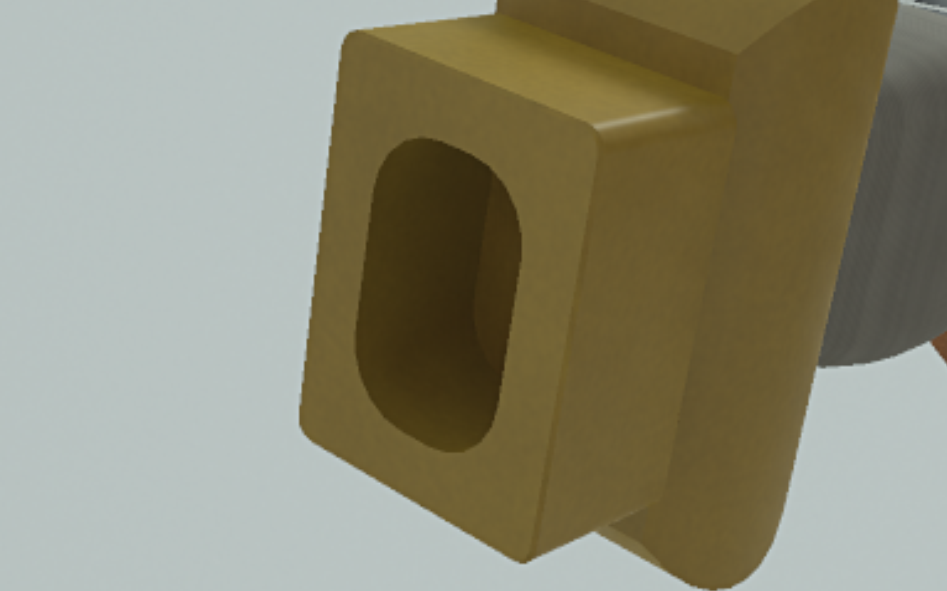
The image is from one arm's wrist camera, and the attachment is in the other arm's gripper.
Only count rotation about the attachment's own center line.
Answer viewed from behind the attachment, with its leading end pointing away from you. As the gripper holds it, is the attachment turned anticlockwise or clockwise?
anticlockwise
